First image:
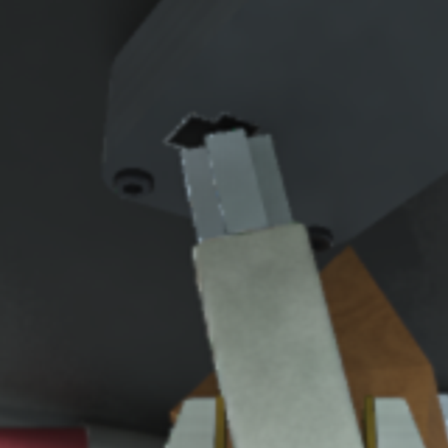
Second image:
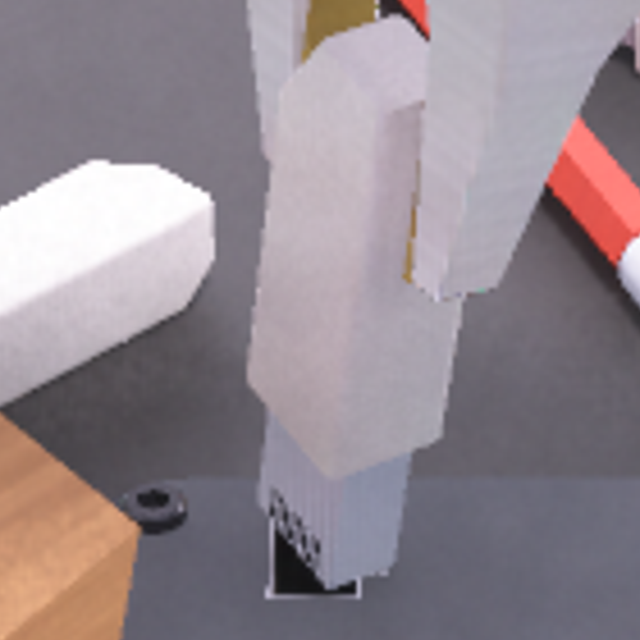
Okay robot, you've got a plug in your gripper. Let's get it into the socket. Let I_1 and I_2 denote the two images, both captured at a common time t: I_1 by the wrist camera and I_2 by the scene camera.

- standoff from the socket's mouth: 2.5 mm
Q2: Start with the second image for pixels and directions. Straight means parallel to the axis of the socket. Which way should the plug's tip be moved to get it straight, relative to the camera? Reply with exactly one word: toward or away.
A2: toward
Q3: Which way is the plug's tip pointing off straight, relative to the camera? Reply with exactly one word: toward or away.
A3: away
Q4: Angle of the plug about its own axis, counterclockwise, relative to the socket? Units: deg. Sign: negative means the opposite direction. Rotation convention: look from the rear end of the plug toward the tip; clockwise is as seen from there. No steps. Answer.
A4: 33
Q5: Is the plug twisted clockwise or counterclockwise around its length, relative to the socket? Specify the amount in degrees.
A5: 33 degrees counterclockwise
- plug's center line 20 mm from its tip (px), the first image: x=257, y=287
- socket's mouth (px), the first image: x=219, y=142
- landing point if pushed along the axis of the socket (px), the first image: x=226, y=140
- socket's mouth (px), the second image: x=315, y=554
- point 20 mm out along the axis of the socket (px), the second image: x=310, y=360
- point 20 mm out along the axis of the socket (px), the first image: x=216, y=275
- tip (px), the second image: x=324, y=535
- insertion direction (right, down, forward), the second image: [-0.03, 0.74, 0.67]
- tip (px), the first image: x=226, y=155
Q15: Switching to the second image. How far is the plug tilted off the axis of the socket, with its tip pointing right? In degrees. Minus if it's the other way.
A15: -6
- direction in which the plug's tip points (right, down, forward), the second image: [-0.15, 0.60, 0.78]
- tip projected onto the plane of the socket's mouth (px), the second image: x=325, y=558
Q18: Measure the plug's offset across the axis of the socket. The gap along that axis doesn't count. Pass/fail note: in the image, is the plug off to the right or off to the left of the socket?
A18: Off to the right
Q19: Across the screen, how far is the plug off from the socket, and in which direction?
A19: 0.9 mm to the right
